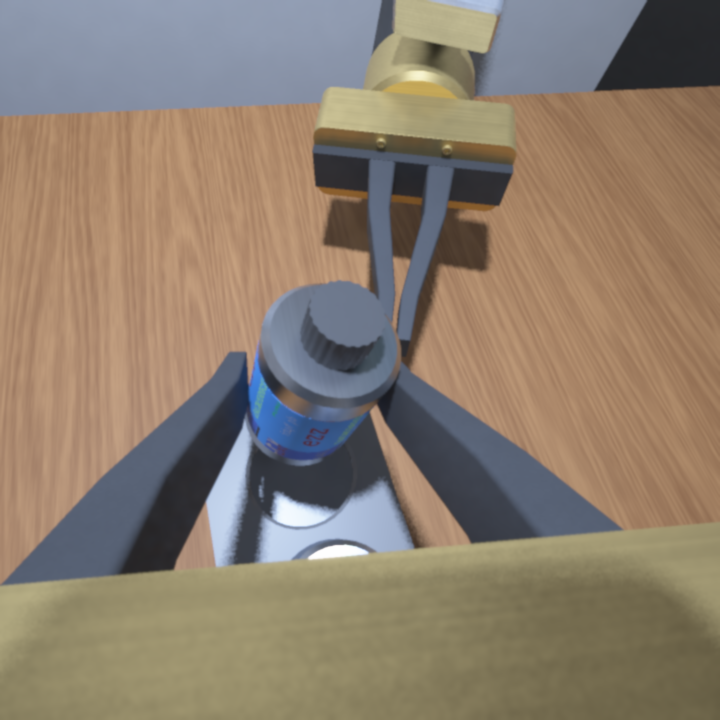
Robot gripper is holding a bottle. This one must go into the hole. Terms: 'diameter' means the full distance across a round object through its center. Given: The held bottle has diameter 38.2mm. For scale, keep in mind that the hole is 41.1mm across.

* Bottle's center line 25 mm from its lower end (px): (312, 386)
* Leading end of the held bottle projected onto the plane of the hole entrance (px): (298, 435)
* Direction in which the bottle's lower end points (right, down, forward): [-0.29, 0.47, 0.83]
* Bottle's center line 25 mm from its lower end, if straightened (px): (298, 387)
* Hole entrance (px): (302, 470)
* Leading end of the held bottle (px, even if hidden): (298, 415)
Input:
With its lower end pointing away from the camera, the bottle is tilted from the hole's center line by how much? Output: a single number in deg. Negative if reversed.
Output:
-1
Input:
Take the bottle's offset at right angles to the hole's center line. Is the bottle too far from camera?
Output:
Yes
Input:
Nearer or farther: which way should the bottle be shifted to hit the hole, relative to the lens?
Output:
Nearer
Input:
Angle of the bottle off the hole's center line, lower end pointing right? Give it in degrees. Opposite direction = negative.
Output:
-10
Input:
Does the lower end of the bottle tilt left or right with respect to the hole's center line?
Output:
Left
